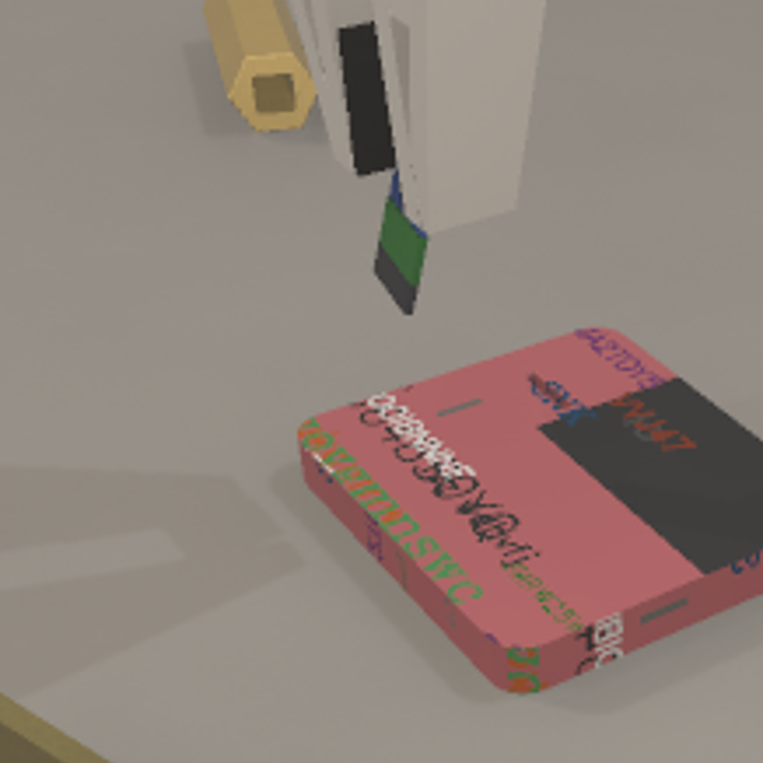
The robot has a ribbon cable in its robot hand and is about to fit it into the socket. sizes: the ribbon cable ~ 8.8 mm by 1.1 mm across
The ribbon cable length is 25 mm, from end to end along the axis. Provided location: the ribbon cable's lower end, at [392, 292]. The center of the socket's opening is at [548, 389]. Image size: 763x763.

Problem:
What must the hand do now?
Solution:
Tilt the ribbon cable's top 14.6° to the left and 3.2° away from the viewer, pivoting on its tip. Roll it 4.3° anticlockwise, as seen from its top. Shift the ribbon cable 17.9 mm to the right and 12.2 mm away from the viewer. Then slide it straight in.
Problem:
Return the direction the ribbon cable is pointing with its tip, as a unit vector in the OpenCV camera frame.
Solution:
[-0.30, 0.72, 0.62]
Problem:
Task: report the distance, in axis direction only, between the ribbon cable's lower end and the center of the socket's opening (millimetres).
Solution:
21.7
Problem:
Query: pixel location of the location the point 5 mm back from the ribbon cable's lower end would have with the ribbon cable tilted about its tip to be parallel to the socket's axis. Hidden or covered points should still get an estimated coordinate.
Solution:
[388, 252]
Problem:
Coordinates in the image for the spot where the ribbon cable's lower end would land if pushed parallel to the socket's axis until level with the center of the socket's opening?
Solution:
[409, 449]
